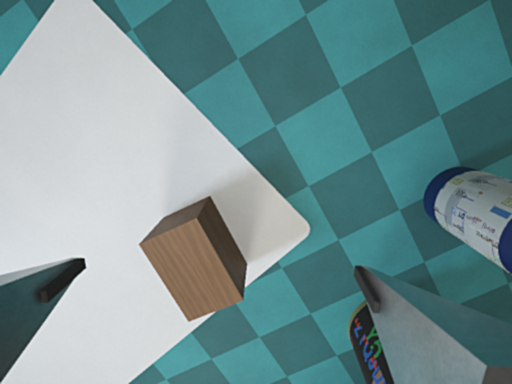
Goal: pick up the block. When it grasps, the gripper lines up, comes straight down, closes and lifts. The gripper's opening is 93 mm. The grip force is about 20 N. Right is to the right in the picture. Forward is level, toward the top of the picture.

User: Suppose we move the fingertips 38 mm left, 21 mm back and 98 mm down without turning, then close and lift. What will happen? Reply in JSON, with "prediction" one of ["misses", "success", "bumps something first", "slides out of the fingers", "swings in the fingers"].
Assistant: {"prediction": "success"}
